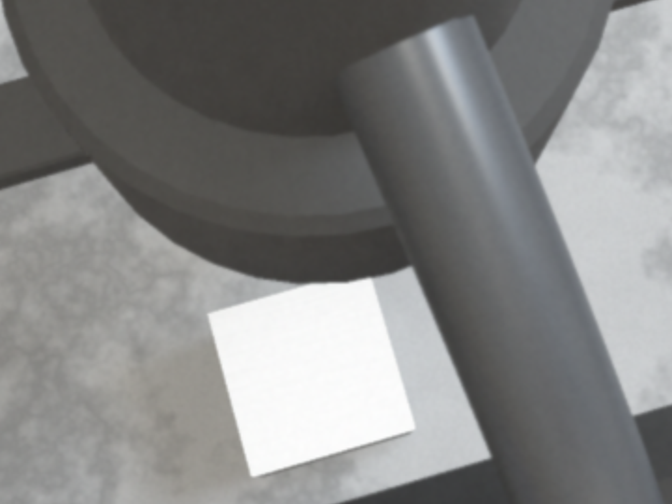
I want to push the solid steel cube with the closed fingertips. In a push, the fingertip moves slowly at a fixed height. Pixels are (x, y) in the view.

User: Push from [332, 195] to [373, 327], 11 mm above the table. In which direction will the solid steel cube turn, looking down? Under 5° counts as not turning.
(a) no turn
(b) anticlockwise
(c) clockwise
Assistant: c

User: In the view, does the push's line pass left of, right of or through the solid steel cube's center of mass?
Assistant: Right of it

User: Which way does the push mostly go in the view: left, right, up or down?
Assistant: down
